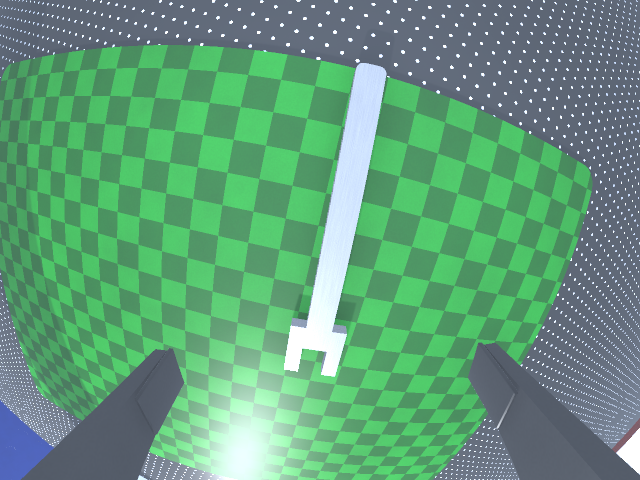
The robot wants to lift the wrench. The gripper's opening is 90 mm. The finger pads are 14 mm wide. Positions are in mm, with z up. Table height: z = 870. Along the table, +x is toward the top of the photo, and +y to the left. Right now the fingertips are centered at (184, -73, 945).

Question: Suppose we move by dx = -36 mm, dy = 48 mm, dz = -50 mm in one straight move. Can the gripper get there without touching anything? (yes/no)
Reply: yes

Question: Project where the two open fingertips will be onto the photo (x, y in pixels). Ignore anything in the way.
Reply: (153, 349) and (317, 359)

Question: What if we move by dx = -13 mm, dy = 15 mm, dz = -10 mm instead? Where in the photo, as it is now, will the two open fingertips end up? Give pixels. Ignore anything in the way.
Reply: (162, 371) and (411, 376)

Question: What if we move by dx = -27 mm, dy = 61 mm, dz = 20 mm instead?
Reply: (55, 419) and (271, 475)
